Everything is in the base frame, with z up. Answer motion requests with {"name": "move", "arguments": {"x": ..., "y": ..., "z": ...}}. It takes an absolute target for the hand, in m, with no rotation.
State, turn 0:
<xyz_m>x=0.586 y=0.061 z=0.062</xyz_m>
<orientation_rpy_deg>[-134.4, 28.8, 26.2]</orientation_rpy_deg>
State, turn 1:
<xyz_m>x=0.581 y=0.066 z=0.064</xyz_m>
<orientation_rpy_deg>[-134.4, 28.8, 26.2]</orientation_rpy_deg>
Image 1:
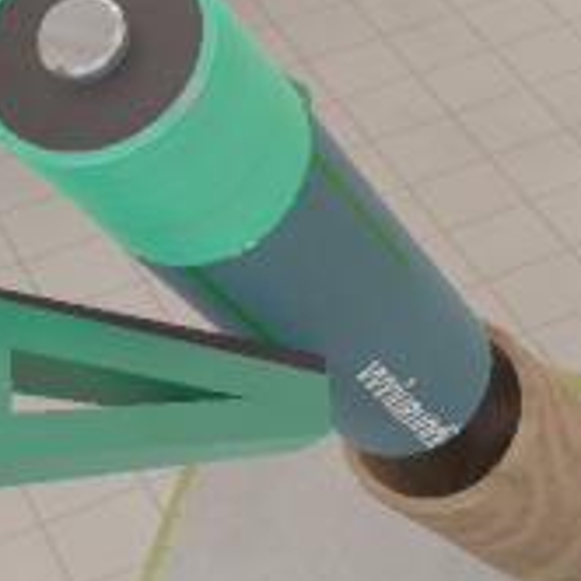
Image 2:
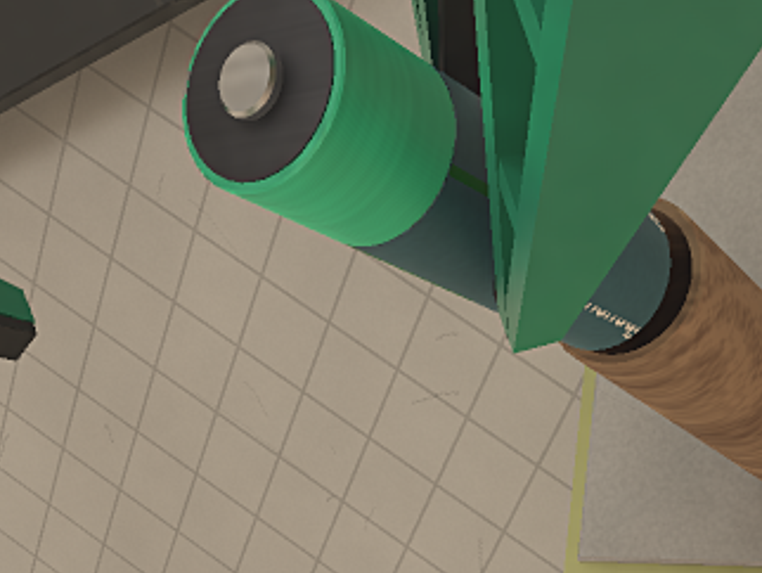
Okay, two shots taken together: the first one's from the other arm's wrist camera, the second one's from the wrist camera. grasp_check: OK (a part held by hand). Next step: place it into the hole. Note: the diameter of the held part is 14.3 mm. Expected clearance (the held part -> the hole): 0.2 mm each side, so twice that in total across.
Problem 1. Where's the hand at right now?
x=0.581 y=0.066 z=0.064
